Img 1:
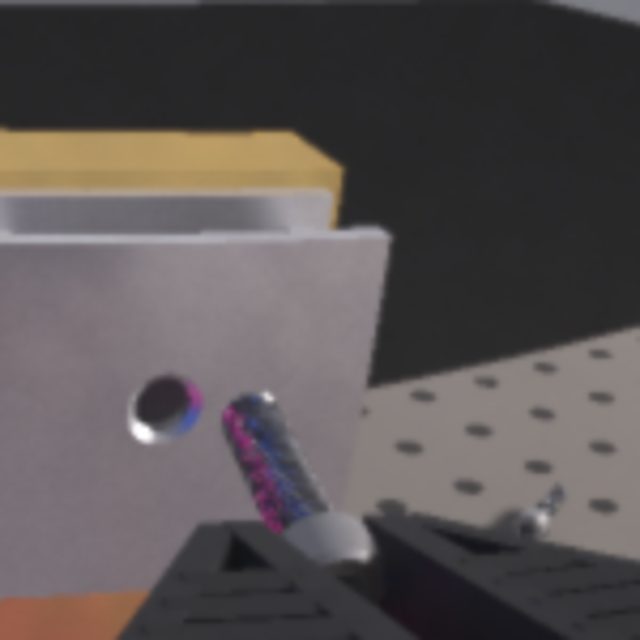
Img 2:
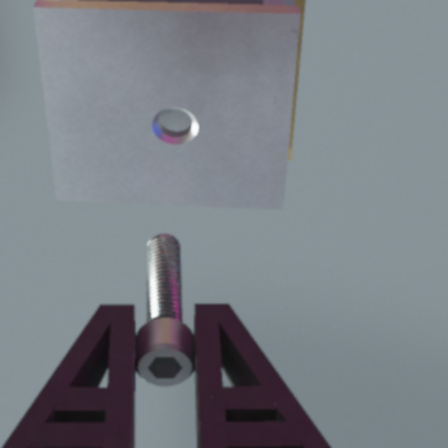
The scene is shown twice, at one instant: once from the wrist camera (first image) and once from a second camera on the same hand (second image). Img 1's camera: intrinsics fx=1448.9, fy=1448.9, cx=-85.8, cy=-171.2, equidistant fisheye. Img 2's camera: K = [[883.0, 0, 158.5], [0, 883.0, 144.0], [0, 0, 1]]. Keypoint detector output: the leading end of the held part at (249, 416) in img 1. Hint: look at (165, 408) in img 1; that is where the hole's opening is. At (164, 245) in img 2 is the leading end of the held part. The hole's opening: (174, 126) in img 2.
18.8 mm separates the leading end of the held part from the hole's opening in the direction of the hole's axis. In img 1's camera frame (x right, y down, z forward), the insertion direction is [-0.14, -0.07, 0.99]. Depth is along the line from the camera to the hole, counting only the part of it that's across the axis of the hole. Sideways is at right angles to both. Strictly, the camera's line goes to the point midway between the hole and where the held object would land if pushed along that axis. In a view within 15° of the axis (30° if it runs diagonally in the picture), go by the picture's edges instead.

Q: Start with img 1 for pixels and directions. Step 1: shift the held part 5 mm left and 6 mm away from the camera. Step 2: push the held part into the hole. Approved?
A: No. Swing the held part's back end 7 degrees right, pivoting on its tip. Then make that move, and guide it straight in.
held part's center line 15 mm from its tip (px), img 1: (299, 520)
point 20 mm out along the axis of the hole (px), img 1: (235, 511)
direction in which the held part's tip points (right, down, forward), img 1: [-0.04, -0.15, 0.99]
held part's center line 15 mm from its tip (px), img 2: (164, 315)
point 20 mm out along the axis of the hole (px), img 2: (164, 208)
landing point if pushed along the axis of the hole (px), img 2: (173, 166)
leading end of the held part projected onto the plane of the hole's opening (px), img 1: (179, 328)
